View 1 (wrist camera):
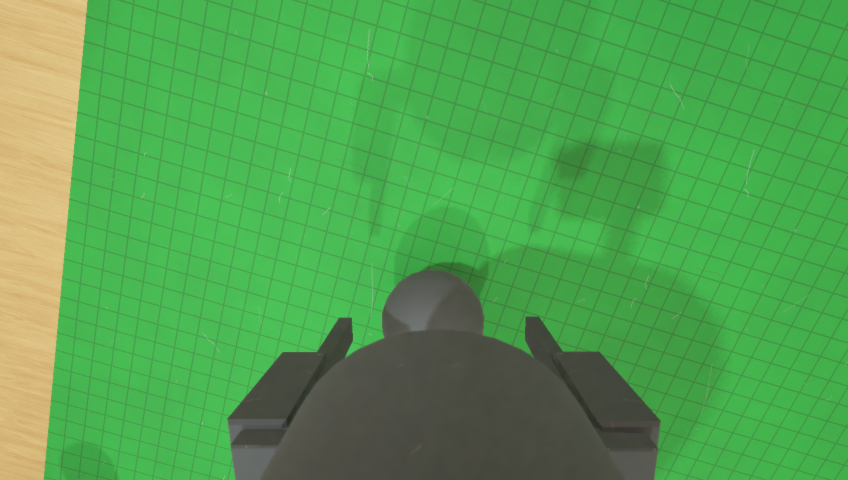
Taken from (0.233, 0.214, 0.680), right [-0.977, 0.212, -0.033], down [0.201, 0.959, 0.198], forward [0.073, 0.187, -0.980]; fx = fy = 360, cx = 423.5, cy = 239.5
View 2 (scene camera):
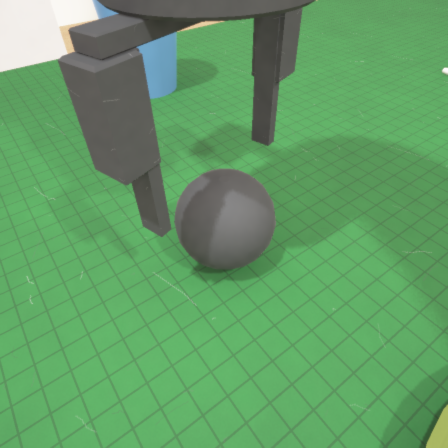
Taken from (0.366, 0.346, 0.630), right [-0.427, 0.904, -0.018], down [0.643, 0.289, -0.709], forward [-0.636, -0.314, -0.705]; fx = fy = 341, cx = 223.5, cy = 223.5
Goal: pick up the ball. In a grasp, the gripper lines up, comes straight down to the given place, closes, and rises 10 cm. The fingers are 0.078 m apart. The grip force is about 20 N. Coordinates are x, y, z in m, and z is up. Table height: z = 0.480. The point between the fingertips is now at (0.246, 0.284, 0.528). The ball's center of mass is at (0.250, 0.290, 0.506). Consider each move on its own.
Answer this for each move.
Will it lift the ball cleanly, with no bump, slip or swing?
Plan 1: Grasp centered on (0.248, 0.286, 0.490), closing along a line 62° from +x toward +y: Yes.
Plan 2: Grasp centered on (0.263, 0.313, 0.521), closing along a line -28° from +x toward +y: No.
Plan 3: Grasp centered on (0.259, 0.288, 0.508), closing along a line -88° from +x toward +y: Yes.
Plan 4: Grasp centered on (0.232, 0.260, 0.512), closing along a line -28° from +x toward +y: No.
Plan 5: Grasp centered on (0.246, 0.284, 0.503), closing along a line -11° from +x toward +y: Yes.
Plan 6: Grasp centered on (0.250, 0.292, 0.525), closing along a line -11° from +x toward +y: No.
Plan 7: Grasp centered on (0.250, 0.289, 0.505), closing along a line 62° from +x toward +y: Yes.
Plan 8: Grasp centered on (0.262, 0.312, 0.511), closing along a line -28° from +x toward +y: No.
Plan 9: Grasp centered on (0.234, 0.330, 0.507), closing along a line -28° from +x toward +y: No.
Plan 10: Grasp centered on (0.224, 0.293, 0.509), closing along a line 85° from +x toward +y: No.
